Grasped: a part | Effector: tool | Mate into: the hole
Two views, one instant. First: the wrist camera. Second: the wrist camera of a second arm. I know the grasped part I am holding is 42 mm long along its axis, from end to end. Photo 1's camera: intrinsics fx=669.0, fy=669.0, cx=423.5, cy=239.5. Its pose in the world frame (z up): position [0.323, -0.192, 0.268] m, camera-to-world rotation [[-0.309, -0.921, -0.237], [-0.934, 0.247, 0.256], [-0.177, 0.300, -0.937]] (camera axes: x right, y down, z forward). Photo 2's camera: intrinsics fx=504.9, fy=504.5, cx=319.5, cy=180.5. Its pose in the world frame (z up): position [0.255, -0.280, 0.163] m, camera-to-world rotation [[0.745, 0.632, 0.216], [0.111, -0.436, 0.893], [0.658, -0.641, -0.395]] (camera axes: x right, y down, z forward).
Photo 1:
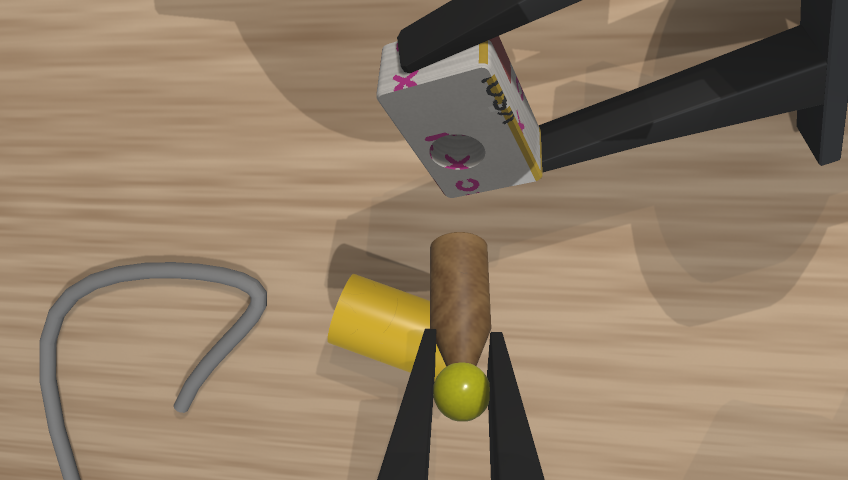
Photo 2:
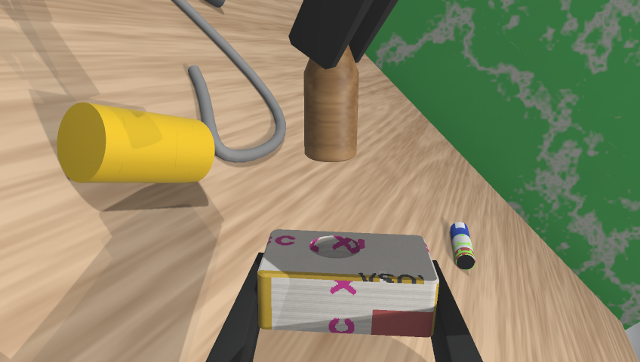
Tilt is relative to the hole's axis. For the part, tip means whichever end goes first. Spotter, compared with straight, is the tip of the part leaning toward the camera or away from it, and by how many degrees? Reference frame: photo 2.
Away from the camera, 3°

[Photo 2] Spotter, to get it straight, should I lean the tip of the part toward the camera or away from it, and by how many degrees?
Toward the camera, 3°

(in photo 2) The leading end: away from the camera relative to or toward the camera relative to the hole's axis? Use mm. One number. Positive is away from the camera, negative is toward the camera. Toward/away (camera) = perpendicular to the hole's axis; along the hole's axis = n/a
0

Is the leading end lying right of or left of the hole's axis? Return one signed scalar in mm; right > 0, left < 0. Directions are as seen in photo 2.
-2

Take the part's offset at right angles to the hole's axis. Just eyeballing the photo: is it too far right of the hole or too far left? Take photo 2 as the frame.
It's too far left.
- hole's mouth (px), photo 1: (457, 152)
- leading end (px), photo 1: (458, 245)
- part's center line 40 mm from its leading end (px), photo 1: (462, 410)
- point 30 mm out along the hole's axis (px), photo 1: (453, 253)
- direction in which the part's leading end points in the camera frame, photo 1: [0.01, -0.86, 0.52]
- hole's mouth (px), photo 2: (334, 246)
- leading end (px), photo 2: (330, 154)
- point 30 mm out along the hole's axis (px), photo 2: (338, 142)
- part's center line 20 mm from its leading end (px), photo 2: (331, 78)
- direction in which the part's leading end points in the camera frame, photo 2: [0.00, 0.93, 0.36]
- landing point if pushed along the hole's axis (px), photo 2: (327, 246)
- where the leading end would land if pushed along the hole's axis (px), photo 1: (462, 157)

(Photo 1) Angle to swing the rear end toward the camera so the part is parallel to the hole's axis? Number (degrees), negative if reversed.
0

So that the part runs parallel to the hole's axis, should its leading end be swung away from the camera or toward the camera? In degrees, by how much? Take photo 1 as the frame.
0°

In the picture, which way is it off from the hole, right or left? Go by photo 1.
right

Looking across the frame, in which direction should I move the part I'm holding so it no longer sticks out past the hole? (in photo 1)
To the left.
